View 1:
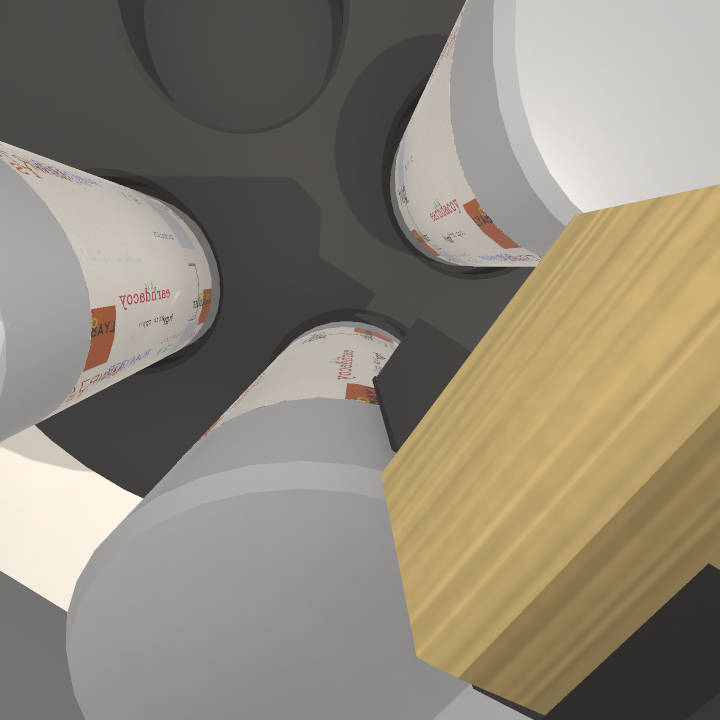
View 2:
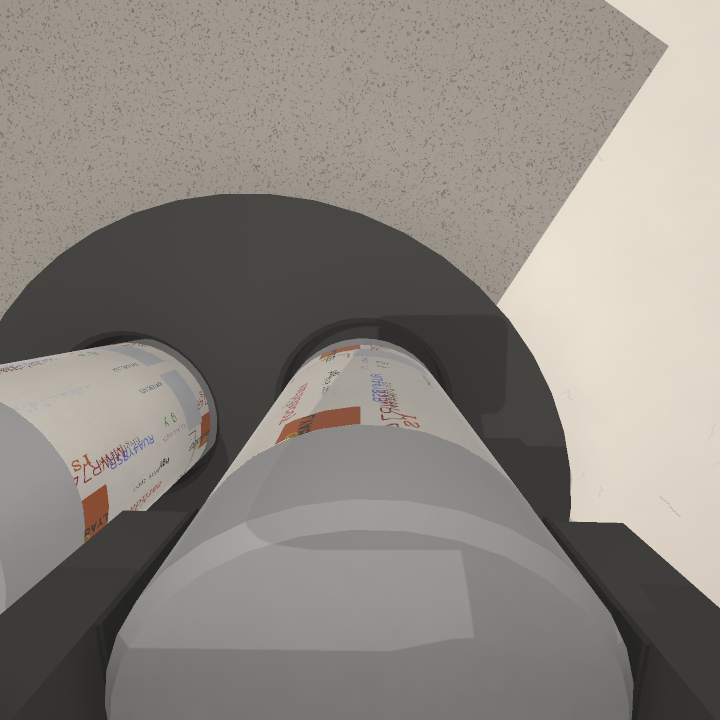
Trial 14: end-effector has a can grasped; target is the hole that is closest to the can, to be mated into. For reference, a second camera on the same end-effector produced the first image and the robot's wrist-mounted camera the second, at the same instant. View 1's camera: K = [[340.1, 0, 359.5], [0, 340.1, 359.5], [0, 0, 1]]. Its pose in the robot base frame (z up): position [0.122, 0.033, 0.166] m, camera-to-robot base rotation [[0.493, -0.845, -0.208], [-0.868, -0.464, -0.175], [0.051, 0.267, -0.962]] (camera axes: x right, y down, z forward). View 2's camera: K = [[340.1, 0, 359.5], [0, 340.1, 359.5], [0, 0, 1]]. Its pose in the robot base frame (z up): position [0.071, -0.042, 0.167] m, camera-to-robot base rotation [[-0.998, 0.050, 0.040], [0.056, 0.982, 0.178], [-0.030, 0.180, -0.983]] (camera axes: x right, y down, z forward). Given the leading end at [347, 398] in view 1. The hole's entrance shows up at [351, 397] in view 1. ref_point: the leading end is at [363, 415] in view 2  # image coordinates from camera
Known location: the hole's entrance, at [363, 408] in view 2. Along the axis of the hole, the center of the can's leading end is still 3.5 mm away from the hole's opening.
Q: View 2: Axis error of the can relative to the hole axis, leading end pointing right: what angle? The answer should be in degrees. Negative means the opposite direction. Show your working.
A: Leading end at [363, 415]
50 mm back along its center line: [364, 487]
If it were straight, that would be at [359, 478]
The difference has a component of 5.7 px right
At about 3.71 px/mm, that's 5.7 / 3.71 = 1.5 mm
Its rear end leans asin(1.5 / 50) = 2° that way, so its leading end points left
So: -2
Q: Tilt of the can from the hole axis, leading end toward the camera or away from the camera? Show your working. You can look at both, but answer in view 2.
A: If it were straight, the can would be seen about 20° from end-on
It's seen about 23° from end-on
Its rear end leans 23 - 20 = 3° away from the camera, so its leading end points toward the camera
So: Toward
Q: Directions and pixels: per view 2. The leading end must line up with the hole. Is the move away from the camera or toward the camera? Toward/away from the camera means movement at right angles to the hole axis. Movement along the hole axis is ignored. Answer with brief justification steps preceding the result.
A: View 2: leading end at [363, 415], hole at [363, 408]
View 1: leading end at [347, 398], hole at [351, 397]
Let g be the gap along the axis, d the offset away from view 2's camera, and s the offset to the right in view 2
s ≈ 0.2 mm
In view 2 it looks 3.1 mm out along the axis: 0.32 g + 0.95 d = 3.1
In view 1 it looks 0.2 mm out along the axis: 0.37 g - 0.59 d + 0.71 s = 0.2
Solving: g = 3.5 mm, d = 2.1 mm
So: Toward
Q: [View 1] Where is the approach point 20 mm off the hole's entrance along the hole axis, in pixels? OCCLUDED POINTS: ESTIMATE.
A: [352, 417]
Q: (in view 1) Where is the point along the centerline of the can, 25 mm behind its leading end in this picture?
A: [344, 424]
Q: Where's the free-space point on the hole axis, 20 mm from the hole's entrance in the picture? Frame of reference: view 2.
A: [362, 425]
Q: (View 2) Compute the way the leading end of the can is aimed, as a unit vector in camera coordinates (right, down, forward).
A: [0.00, -0.23, 0.97]
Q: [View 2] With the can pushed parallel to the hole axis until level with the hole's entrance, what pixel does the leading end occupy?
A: [363, 412]
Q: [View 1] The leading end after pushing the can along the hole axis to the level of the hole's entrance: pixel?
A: [347, 394]
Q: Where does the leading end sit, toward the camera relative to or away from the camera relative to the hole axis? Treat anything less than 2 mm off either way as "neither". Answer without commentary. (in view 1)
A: neither
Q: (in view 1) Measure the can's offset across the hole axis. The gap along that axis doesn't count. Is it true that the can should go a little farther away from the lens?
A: Yes
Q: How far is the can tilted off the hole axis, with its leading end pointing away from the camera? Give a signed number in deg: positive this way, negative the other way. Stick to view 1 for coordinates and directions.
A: 0
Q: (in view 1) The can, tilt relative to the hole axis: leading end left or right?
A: Right
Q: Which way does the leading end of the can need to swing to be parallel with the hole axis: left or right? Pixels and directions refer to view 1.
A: Left
